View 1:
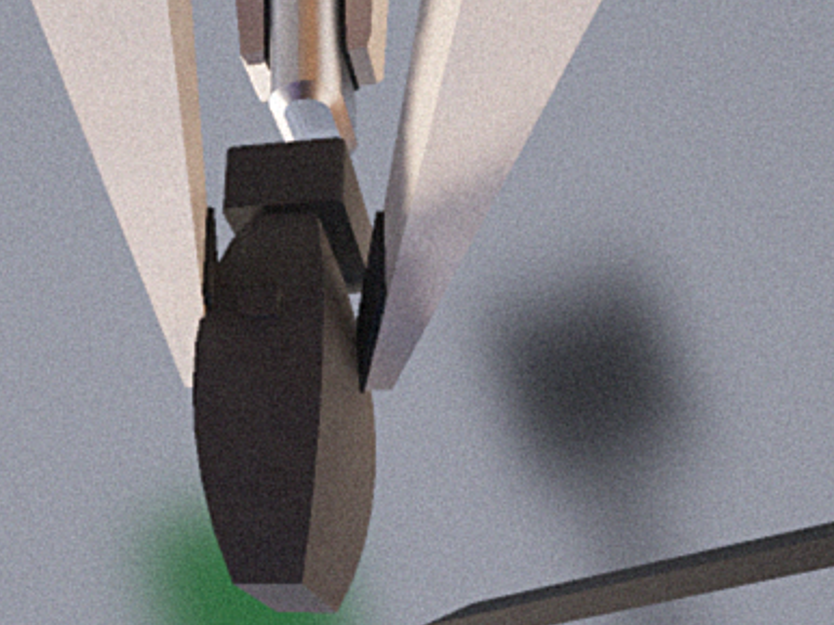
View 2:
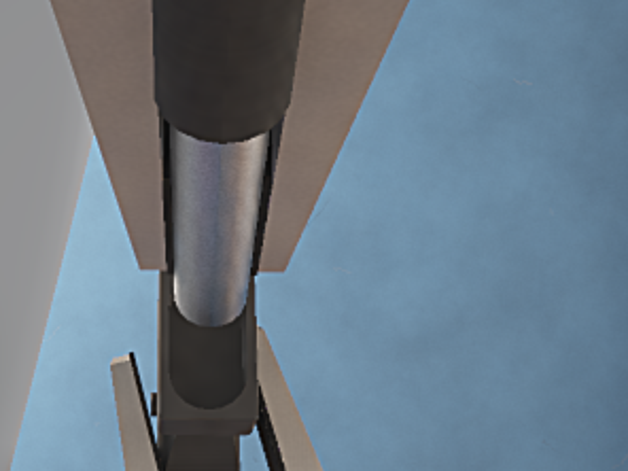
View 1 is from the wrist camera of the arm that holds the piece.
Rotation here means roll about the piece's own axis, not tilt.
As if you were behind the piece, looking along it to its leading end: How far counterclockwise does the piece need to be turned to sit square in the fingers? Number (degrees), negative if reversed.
-13.9
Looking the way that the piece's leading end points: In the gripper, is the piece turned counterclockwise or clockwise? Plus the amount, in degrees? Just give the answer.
13.9° counterclockwise
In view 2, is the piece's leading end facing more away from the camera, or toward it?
Toward
